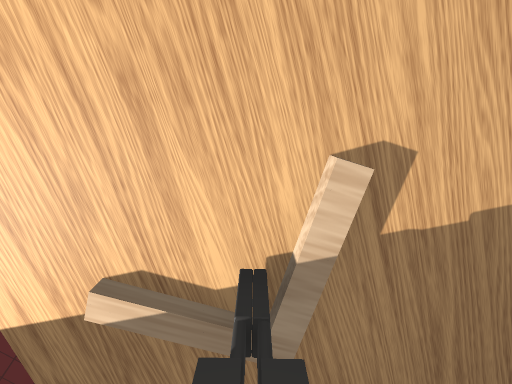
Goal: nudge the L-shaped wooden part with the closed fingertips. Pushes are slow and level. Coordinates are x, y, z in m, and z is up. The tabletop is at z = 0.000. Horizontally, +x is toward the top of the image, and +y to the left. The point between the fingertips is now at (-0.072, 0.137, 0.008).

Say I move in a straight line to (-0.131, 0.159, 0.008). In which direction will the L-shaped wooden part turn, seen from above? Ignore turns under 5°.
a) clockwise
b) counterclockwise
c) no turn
c
